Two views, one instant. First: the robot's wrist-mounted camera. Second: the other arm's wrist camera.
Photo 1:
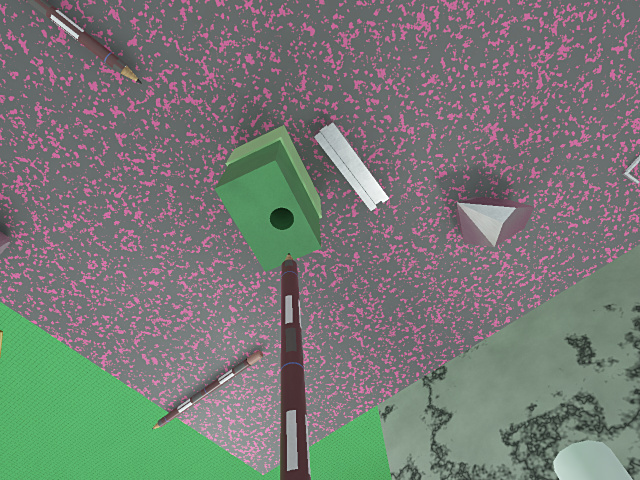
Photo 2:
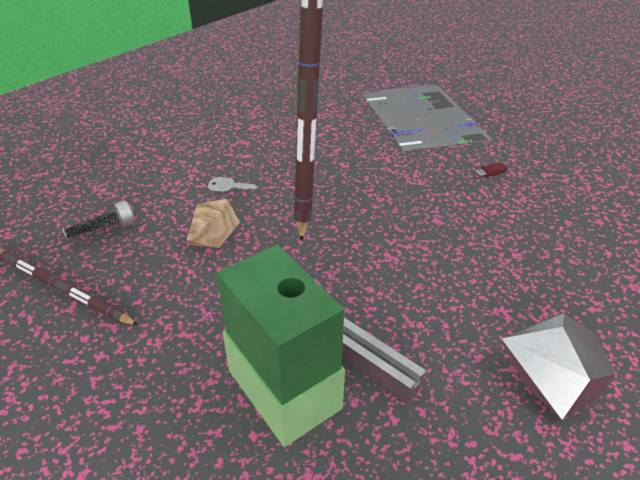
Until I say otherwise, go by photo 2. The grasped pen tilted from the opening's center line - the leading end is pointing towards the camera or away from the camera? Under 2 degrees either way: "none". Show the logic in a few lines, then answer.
Leading end at (301, 240)
50 mm back along its center line: (306, 132)
If it were straight, that would be at (299, 132)
The difference has a component of 0.8 px away from the camera
At about 1.36 px/mm, that's 0.8 / 1.36 = 0.6 mm
Its tail end leans asin(0.6 / 50) = 1° that way, so its leading end points towards the camera
=> none
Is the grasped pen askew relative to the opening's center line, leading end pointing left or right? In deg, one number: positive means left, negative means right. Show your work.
Leading end at (301, 240)
50 mm back along its center line: (306, 132)
If it were straight, that would be at (299, 132)
The difference has a component of 6.7 px right
At about 2.8 px/mm, that's 6.7 / 2.8 = 2.4 mm
Its tail end leans asin(2.4 / 50) = 3° that way, so its leading end points left
=> 3
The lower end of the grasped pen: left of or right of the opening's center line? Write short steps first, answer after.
Leading end at (301, 240), opening at (291, 287)
Gap along the axis ≈ 31.1 mm
Pushed straight in, it lands at (302, 292)
Its miss has a component of 11.4 px right
Scale that way ≈ 2.18 px/mm
Offset = 11.4 / 2.18 = 5.2 mm
=> right
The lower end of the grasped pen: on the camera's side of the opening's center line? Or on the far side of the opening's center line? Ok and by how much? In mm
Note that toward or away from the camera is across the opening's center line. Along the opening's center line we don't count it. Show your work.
Photo 2: leading end at (301, 240), opening at (291, 287)
Photo 1: leading end at (289, 253), opening at (281, 218)
Let g be the gap along the axis, d the offset away from photo 2's camera, and s the offset to the right in photo 2
s ≈ 5.2 mm
In photo 2 it looks 19.6 mm out along the axis: 0.71 g + 0.71 d - 0.01 s = 19.6
In photo 1 it looks 15.6 mm out along the axis: 0.41 g - 0.91 d - 0.01 s = 15.6
Solving: g = 30.9 mm, d = -3.3 mm
=> camera's side, 3.3 mm
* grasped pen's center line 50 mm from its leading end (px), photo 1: (290, 319)
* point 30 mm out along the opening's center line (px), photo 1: (278, 245)
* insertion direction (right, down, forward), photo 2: [-0.01, 0.77, 0.64]
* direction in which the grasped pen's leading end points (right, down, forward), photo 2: [-0.05, 0.77, 0.63]
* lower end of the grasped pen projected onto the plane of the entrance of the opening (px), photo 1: (291, 225)
